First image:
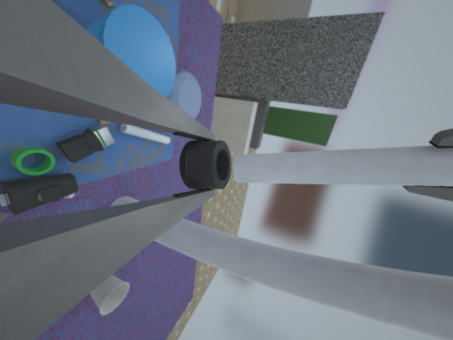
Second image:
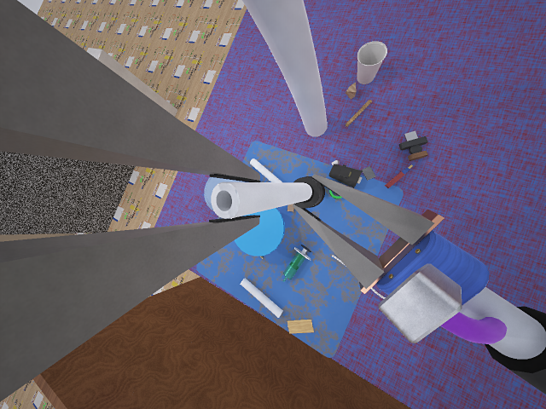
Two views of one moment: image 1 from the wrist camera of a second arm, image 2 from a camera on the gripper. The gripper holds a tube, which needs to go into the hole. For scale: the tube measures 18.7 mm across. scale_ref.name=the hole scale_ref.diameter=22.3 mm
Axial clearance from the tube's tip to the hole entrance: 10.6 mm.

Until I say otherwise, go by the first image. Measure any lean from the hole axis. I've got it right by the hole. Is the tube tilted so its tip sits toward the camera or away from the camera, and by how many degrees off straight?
Tip toward the camera, 3°

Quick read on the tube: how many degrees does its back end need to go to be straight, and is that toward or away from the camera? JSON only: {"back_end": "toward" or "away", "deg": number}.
{"back_end": "toward", "deg": 3}

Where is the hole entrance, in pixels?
(223, 164)

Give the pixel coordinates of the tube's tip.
(237, 168)

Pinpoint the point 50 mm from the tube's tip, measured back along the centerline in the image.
(323, 167)

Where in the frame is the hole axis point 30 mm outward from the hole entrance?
(267, 164)

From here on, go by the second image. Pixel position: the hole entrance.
(303, 192)

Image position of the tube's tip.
(303, 191)

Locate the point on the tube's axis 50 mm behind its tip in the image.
(282, 194)

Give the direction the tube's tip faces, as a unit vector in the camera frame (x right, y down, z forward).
[0.49, -0.07, 0.87]

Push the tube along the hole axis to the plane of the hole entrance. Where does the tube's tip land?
(306, 191)

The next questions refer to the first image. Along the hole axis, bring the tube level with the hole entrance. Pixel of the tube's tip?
(222, 168)

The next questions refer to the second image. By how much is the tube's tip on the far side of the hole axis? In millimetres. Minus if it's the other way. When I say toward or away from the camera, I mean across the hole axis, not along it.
-2.7
